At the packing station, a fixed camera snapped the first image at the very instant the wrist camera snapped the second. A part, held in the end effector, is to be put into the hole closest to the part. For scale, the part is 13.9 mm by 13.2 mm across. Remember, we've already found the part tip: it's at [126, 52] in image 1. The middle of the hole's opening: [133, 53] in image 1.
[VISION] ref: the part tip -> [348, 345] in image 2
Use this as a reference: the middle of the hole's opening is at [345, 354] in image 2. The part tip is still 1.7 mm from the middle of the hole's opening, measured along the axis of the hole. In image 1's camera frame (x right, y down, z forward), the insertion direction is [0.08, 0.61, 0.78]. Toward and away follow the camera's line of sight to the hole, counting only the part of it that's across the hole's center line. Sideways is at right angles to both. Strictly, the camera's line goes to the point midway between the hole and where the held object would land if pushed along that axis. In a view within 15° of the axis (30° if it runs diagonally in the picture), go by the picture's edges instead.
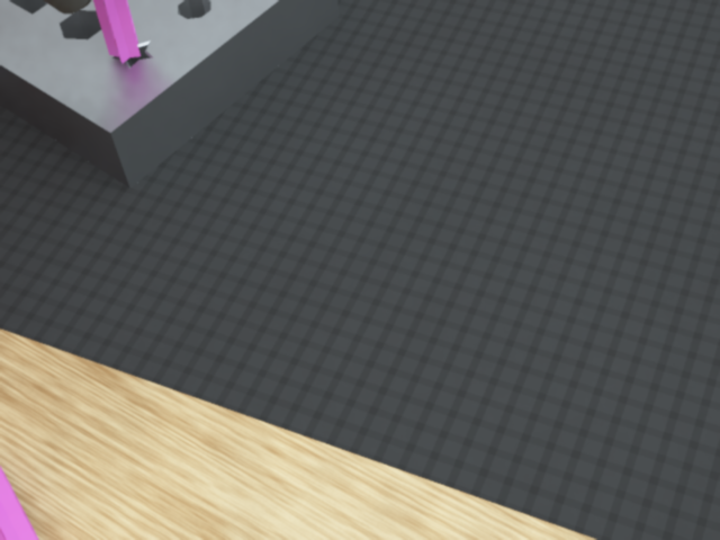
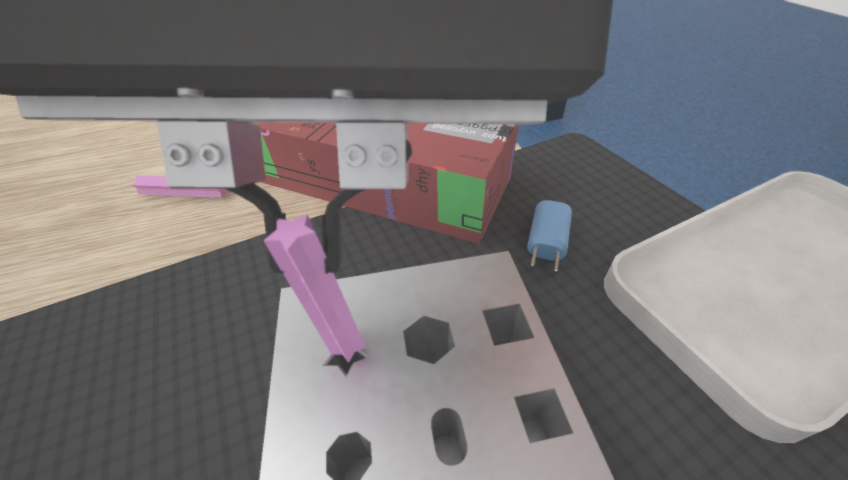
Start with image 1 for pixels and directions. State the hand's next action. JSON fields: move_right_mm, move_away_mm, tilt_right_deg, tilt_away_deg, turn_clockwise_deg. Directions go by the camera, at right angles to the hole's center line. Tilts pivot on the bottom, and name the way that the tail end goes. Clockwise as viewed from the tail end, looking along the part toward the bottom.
{"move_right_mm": 3.1, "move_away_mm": -0.1, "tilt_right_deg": -1, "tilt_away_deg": 3, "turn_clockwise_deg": -2}
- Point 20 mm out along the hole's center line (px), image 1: [122, 16]
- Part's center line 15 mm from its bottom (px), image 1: [118, 25]
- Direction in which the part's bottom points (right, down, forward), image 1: [0.04, 0.58, 0.81]
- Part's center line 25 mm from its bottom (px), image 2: [331, 311]
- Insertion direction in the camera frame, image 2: [0.03, 0.69, 0.72]
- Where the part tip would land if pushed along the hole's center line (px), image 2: [349, 347]
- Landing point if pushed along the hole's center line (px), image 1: [127, 55]
